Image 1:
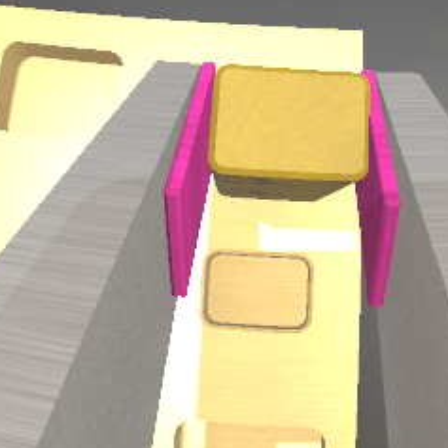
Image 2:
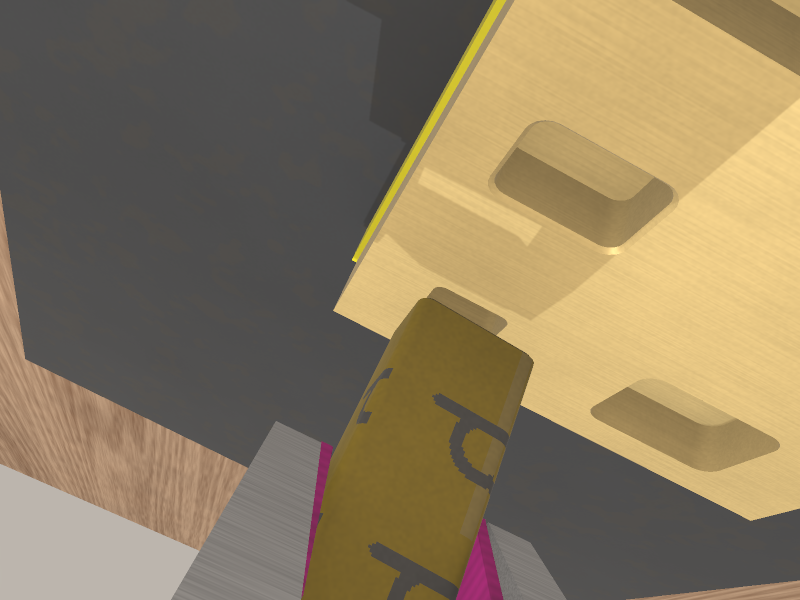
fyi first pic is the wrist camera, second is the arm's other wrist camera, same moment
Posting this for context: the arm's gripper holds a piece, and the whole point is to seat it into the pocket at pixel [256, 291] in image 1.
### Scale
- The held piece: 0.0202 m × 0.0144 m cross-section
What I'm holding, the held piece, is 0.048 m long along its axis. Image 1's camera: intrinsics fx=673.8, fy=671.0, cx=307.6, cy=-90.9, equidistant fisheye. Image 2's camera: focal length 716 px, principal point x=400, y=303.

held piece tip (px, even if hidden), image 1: x=271, y=163
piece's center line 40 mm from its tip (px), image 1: x=286, y=131
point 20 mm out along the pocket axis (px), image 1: x=252, y=293
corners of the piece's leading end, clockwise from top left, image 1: x=225, y=128, x=319, y=134, x=317, y=198, x=220, y=192
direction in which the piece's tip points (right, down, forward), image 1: [-0.11, 0.47, 0.88]
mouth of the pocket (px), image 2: x=578, y=192
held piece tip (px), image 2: x=462, y=344
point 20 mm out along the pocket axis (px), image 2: x=547, y=304
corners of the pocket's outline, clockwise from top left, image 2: x=540, y=118, x=681, y=197, x=612, y=256, x=486, y=188
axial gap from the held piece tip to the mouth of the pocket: 15.0 mm
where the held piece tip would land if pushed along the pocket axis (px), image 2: x=487, y=273
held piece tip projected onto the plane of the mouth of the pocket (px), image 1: x=271, y=175
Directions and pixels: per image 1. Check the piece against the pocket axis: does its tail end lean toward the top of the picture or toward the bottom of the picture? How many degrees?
down, 4 deg
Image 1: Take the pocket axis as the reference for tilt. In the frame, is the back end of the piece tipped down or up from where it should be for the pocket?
down
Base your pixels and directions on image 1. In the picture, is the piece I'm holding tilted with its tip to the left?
Yes
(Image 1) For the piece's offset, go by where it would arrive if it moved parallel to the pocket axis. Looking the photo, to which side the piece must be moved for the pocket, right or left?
Left
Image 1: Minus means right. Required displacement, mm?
2.8 mm
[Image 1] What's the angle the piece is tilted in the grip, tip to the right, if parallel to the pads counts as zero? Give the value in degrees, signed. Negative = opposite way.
-4
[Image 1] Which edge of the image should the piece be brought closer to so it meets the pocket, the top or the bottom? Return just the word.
bottom
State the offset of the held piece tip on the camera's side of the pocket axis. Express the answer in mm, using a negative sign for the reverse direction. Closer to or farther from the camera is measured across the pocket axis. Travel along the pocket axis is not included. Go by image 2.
-23.7
